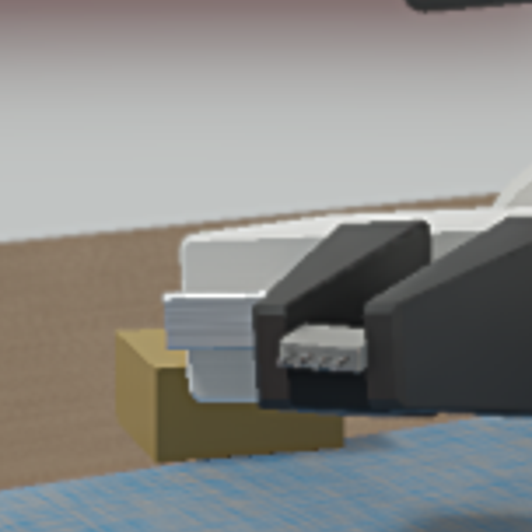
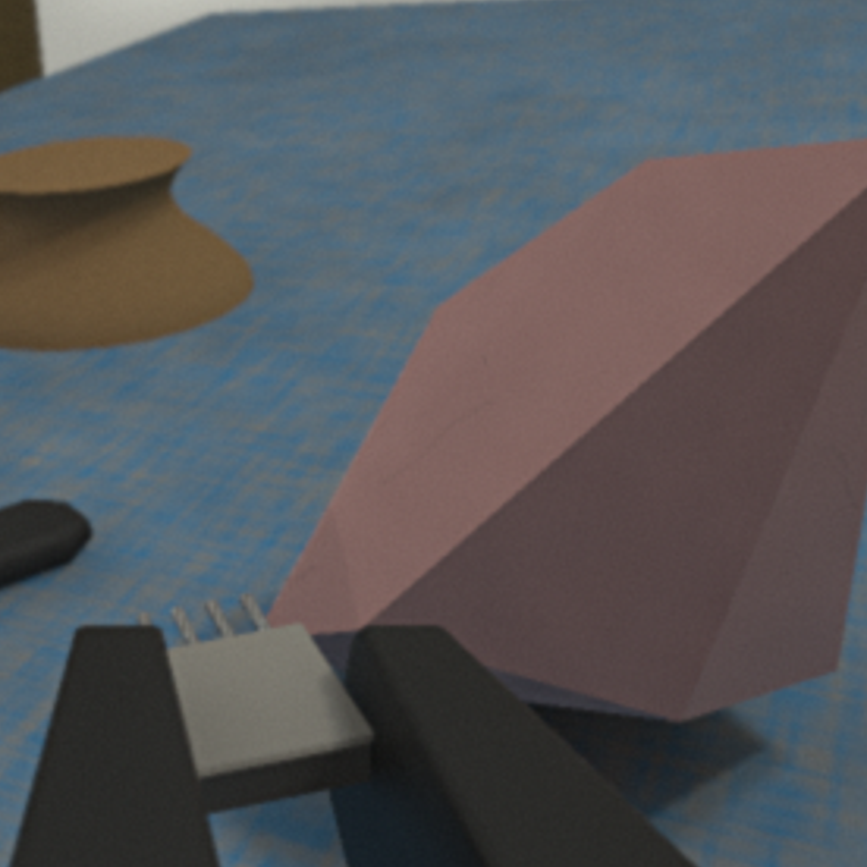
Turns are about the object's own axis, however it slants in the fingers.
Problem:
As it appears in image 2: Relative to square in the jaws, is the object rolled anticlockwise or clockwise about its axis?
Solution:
Anticlockwise

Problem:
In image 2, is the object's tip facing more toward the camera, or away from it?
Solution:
Away

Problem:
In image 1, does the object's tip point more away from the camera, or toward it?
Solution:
Toward
